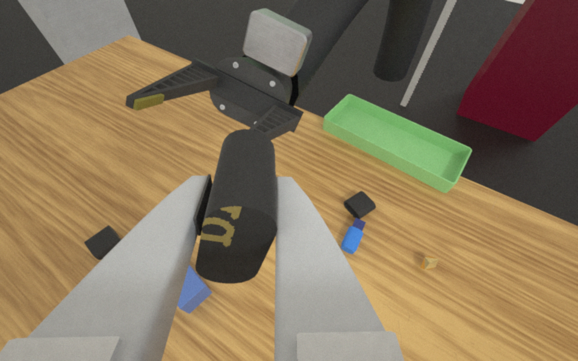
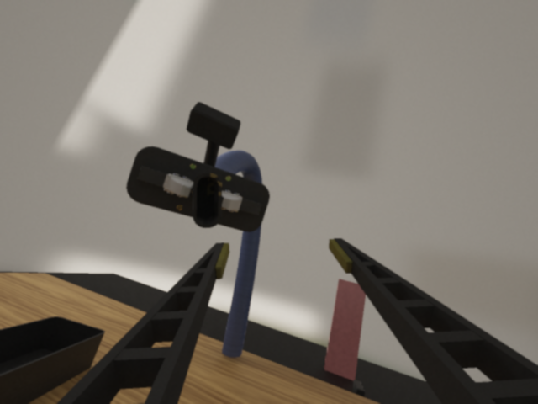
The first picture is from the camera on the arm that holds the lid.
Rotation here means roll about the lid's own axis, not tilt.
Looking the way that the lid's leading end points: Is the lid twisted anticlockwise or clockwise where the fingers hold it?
clockwise
